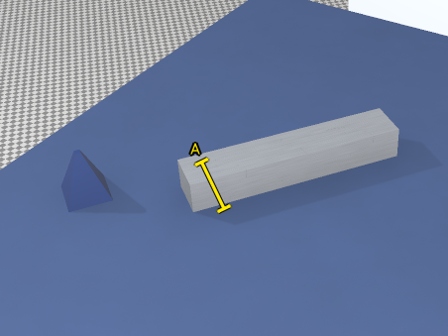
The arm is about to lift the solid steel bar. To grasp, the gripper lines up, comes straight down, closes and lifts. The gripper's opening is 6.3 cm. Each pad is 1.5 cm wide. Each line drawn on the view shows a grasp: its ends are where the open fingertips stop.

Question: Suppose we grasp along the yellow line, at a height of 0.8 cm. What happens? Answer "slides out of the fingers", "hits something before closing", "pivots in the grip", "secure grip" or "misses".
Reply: pivots in the grip
